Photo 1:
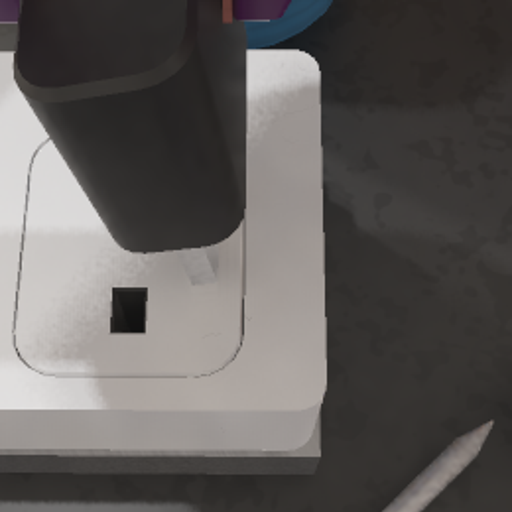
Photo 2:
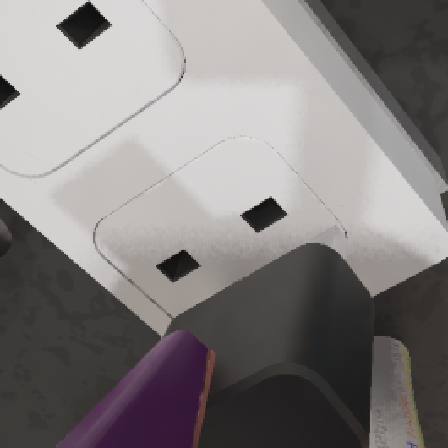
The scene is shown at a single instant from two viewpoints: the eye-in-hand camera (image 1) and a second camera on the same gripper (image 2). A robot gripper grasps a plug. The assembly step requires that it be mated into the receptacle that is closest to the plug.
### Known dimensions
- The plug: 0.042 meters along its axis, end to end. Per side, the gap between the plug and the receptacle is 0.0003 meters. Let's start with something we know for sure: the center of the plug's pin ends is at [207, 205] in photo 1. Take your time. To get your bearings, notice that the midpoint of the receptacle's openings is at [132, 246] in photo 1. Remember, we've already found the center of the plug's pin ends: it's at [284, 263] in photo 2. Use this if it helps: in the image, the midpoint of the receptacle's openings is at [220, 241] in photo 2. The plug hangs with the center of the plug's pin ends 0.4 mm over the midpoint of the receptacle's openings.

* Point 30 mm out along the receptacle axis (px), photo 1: [88, 91]
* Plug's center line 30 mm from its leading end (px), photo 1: [147, 40]
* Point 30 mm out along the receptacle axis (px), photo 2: [186, 382]
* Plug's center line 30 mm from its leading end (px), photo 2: [249, 386]
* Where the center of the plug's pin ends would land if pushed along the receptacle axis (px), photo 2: [284, 261]
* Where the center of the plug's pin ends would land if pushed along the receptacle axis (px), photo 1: [207, 206]

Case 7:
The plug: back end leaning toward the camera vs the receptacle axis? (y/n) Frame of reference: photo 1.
No

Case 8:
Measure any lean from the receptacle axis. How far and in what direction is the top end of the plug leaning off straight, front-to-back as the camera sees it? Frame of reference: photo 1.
2° away from the camera

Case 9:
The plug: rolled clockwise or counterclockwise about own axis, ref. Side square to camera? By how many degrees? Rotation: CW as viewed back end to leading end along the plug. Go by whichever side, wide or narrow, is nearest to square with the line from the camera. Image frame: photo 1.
Clockwise, 19°

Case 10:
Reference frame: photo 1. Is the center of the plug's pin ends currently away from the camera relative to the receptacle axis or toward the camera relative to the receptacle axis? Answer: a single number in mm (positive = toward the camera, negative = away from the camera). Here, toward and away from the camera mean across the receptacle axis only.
-4.8

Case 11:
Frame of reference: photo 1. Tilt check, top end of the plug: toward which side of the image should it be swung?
Right

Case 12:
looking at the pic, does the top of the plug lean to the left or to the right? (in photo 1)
left

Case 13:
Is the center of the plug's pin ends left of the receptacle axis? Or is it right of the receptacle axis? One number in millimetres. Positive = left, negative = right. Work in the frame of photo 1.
-12.8

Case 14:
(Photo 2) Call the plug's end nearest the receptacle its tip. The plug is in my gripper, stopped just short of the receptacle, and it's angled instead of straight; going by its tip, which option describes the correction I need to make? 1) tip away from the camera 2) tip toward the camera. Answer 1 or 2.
2
